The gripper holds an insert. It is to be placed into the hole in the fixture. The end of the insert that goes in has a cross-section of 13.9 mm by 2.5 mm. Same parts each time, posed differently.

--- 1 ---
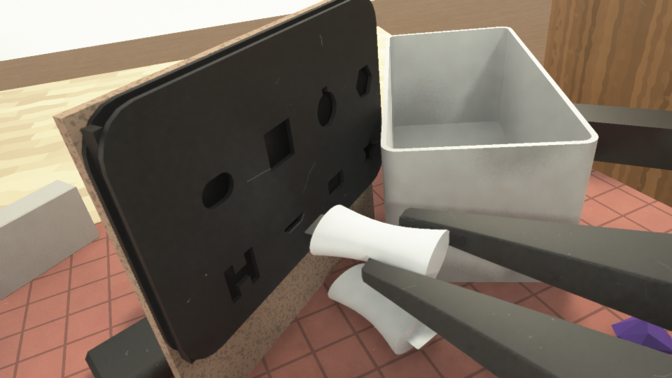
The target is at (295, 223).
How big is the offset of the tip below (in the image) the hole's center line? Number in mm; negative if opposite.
-1.4
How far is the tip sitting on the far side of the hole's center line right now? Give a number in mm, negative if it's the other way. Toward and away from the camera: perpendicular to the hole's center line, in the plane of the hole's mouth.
-1.2
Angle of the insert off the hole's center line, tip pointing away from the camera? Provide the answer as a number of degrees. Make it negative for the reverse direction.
-1.2
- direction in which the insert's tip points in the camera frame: [-0.87, -0.19, 0.46]

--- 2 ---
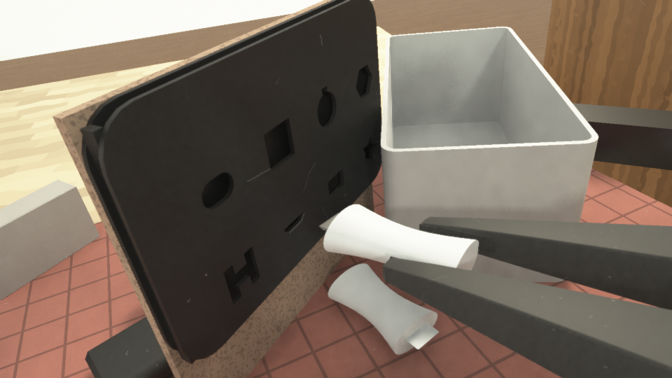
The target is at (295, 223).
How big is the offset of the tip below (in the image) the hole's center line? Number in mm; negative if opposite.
-4.3
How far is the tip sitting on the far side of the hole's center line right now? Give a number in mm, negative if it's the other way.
-12.5
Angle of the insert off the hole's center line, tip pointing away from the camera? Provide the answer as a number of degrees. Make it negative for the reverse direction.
0.6
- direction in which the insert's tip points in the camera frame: [-0.84, -0.24, 0.49]

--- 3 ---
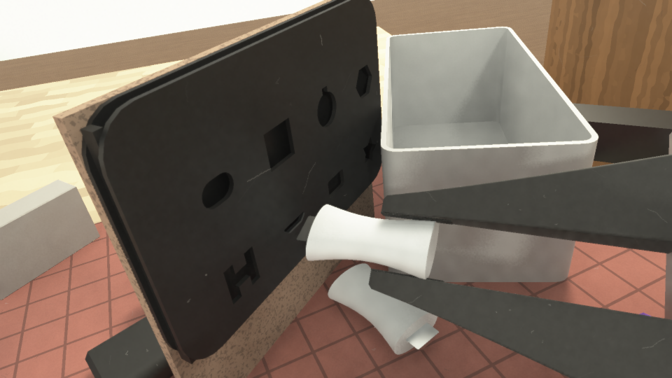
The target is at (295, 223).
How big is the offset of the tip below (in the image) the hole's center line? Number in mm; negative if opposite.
1.4
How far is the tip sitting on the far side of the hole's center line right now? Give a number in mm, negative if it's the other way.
-3.0
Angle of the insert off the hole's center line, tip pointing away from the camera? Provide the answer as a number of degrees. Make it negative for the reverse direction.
-7.2
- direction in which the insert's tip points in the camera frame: [-0.93, -0.10, 0.35]

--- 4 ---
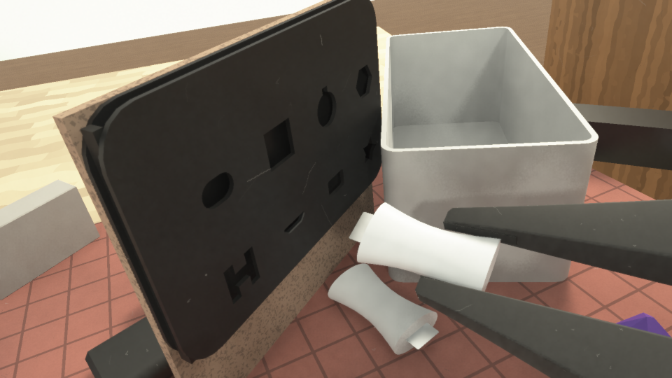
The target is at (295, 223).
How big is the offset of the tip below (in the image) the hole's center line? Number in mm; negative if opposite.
-5.9
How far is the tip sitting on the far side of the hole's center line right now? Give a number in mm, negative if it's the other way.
1.9
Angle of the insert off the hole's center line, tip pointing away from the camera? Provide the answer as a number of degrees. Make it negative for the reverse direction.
-4.4
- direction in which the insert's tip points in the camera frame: [-0.87, -0.27, 0.42]

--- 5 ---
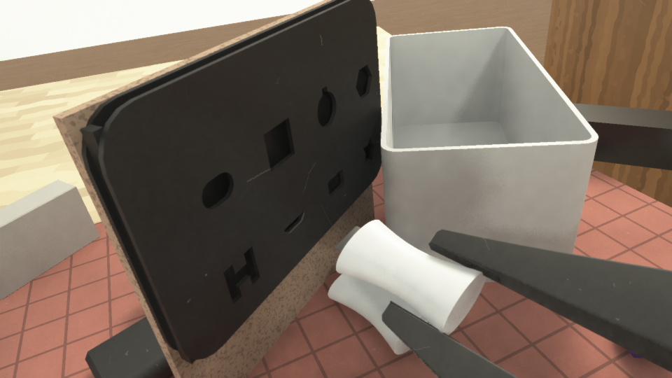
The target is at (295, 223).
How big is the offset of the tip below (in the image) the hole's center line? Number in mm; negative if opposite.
0.0
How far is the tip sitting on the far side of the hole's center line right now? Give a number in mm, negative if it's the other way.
0.0
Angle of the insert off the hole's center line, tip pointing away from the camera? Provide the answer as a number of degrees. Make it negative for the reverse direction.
6.8
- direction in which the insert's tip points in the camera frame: [-0.73, -0.34, 0.59]
